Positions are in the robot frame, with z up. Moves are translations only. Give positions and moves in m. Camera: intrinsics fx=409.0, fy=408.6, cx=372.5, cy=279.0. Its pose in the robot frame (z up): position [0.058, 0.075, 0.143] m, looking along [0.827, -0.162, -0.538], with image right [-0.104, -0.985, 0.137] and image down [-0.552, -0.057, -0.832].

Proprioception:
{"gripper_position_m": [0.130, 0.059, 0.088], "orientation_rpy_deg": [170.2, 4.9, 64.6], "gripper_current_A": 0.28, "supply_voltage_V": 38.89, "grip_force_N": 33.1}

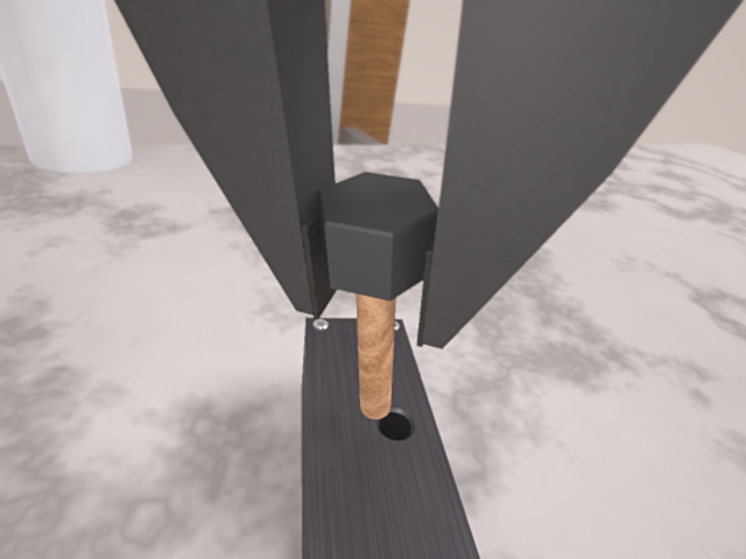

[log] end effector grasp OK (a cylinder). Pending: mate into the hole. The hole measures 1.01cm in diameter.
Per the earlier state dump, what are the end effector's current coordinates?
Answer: [0.130, 0.059, 0.088]

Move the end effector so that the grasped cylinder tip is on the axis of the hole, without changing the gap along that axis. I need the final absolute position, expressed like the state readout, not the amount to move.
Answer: [0.132, 0.051, 0.088]
